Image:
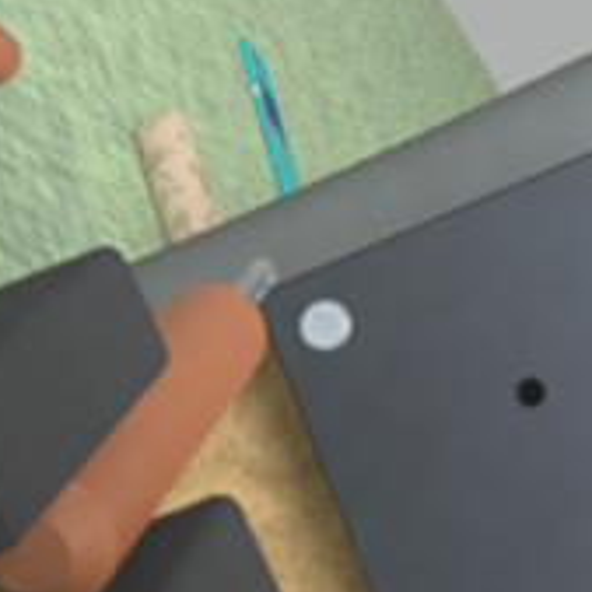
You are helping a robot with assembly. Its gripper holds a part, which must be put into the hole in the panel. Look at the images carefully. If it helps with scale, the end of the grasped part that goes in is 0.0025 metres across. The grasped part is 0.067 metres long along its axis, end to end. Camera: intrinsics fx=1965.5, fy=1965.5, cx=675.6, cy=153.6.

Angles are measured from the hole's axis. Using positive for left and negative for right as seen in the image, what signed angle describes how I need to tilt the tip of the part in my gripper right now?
-2°
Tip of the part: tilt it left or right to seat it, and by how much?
Right by 2°
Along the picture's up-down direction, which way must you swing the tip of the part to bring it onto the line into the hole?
Downward
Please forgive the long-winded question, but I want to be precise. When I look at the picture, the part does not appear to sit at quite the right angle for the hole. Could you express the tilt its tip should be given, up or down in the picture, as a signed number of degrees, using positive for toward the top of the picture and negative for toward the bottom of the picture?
-17°
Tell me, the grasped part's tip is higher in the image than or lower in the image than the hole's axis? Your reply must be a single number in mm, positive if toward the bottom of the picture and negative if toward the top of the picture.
-11.7
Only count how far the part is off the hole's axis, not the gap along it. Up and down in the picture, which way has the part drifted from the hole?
Up
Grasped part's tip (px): [270, 263]
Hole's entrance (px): [530, 392]
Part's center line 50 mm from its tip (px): [114, 454]
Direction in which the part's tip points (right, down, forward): [0.00, -0.19, 0.98]
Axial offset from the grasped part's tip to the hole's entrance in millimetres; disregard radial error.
Unclear when looking along the axis: about 2 to 22 mm. A side view would settle it.
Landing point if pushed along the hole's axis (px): [293, 267]
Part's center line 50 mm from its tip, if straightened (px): [79, 224]
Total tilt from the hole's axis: 17°
